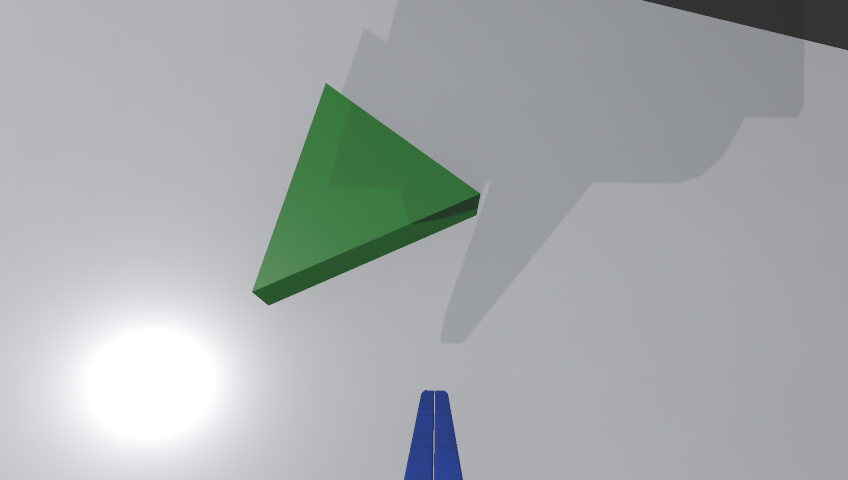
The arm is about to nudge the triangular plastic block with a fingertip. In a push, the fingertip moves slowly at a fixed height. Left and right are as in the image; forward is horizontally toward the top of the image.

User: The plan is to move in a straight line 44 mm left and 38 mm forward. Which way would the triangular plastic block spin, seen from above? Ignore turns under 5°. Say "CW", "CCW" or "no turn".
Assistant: CW

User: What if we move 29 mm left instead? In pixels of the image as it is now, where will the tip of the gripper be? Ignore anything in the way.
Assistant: [325, 395]
